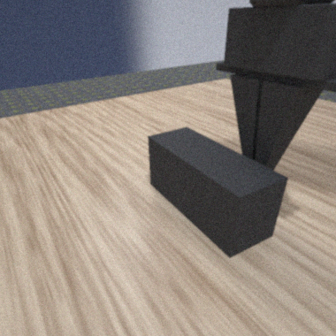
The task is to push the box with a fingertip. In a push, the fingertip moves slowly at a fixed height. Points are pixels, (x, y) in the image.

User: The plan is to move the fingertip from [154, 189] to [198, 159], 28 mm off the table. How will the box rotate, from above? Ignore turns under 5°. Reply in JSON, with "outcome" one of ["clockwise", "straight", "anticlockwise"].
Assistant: {"outcome": "clockwise"}
